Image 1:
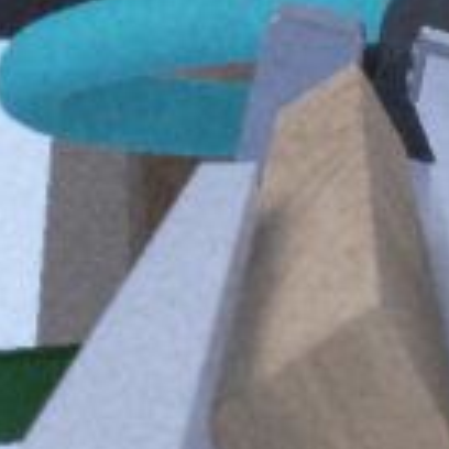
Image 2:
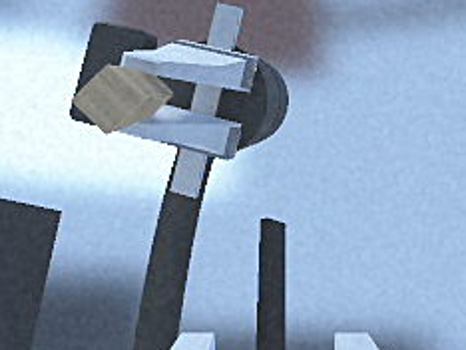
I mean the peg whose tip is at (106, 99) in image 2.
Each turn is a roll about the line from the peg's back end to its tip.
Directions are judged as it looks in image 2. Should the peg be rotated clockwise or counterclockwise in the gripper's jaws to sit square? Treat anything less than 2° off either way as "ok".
counterclockwise

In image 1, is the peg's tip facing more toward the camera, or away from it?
away
